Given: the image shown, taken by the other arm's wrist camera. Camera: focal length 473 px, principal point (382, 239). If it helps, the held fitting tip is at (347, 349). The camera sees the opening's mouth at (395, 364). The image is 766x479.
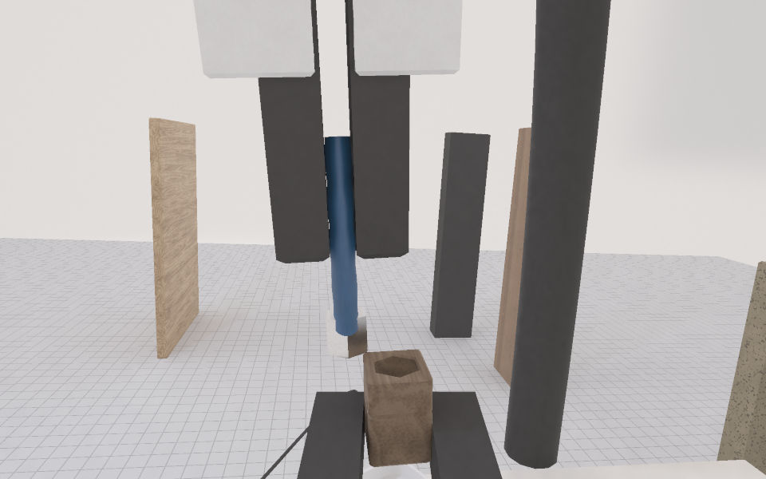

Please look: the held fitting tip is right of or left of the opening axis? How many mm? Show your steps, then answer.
Leading end at (347, 349), opening at (395, 364)
Gap along the axis ≈ 0.6 mm
Pushed straight in, it lands at (347, 351)
Its miss has a component of 48.0 px left
Scale that way ≈ 3.65 px/mm
Offset = 48.0 / 3.65 = 13.2 mm
Final answer: 13.2 mm left

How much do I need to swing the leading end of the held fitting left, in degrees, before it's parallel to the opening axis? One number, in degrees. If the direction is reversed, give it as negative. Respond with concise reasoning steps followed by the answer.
Leading end at (347, 349)
50 mm back along its center line: (338, 170)
If it were straight, that would be at (342, 170)
The difference has a component of 4.0 px left
At about 3.83 px/mm, that's 4.0 / 3.83 = 1.0 mm
Its rear end leans asin(1.0 / 50) = 1° that way, so its leading end points right
Final answer: +1

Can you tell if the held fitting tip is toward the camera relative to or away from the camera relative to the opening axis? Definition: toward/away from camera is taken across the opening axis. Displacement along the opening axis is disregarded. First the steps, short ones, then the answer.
Leading end at (347, 349), opening at (395, 364)
Gap along the axis ≈ 0.6 mm
Pushed straight in, it lands at (347, 351)
Its miss has a component of 14.5 px away from the camera
Scale that way ≈ 1.61 px/mm
Offset = 14.5 / 1.61 = 9.0 mm
Final answer: Away

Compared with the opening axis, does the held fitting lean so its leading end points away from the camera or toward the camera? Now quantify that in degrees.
0°
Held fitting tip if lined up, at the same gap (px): (395, 362)
